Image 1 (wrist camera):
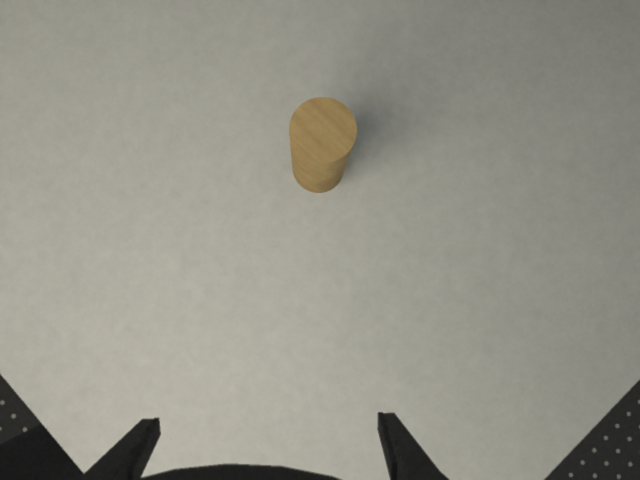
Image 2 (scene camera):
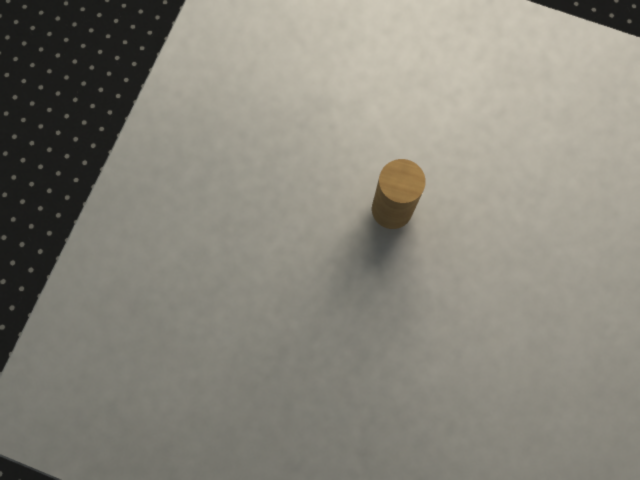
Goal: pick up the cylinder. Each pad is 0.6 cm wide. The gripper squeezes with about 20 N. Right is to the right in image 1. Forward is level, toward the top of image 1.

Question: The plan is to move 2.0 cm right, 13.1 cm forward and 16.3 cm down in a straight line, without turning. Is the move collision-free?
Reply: No.
